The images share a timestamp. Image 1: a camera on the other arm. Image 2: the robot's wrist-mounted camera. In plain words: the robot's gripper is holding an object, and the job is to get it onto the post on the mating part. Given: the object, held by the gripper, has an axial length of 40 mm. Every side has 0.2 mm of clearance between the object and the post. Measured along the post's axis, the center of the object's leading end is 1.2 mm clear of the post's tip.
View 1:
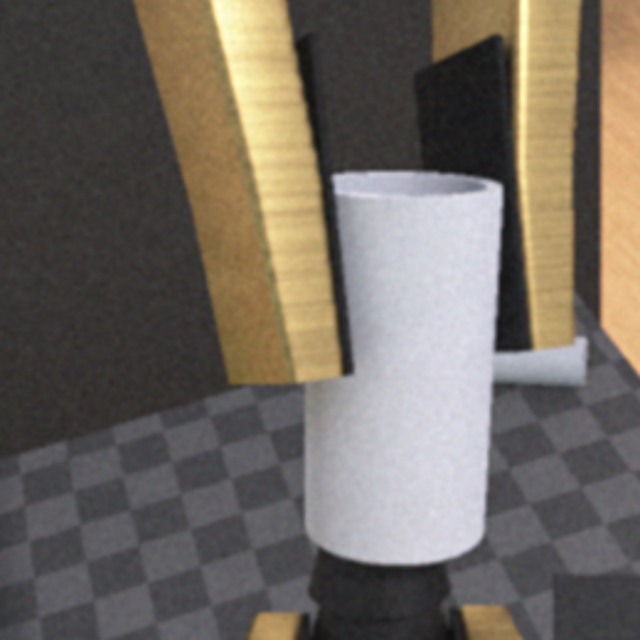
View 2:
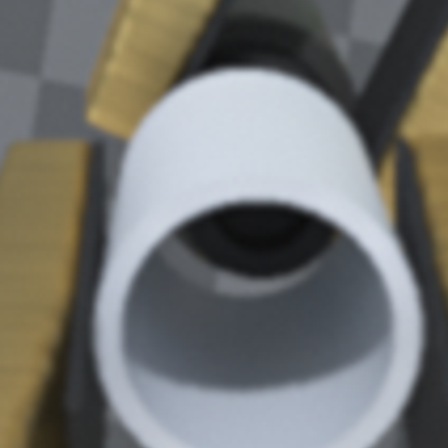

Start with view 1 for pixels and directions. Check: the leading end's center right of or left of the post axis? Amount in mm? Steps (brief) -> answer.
Leading end at (394, 528), post at (378, 536)
Gap along the axis ≈ 1.2 mm
Pushed straight on, it lands at (394, 537)
Its miss has a component of 16.3 px right
Scale that way ≈ 8.48 px/mm
Offset = 16.3 / 8.48 = 1.9 mm
Final answer: Right, 1.9 mm
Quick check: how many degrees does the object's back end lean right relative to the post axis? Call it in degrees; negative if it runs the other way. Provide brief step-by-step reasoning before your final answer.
Leading end at (394, 528)
30 mm back along its center line: (401, 275)
If it were straight, that would be at (389, 273)
The difference has a component of 12.0 px right
At about 9.18 px/mm, that's 12.0 / 9.18 = 1.3 mm
Its back end leans asin(1.3 / 30) = 2° that way, so its leading end points left
Final answer: 2
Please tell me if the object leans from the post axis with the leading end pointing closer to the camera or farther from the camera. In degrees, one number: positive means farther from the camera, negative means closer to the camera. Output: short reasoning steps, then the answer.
Leading end at (394, 528)
30 mm back along its center line: (401, 275)
If it were straight, that would be at (389, 273)
The difference has a component of 1.3 px closer to the camera
At about 1.61 px/mm, that's 1.3 / 1.61 = 0.8 mm
Its back end leans asin(0.8 / 30) = 2° that way, so its leading end points farther from the camera
Final answer: 2
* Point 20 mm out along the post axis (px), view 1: (374, 372)
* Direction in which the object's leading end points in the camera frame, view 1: [-0.01, 0.94, 0.35]
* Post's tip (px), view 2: (262, 203)
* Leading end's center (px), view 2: (245, 192)
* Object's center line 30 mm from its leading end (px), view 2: (254, 291)
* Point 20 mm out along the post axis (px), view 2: (277, 277)
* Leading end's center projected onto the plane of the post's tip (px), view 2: (244, 188)
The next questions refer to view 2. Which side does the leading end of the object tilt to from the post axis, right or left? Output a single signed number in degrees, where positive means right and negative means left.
1
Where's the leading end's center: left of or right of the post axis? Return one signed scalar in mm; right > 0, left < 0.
-1.2
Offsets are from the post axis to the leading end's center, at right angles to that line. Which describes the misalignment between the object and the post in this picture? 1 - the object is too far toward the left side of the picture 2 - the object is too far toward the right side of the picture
1
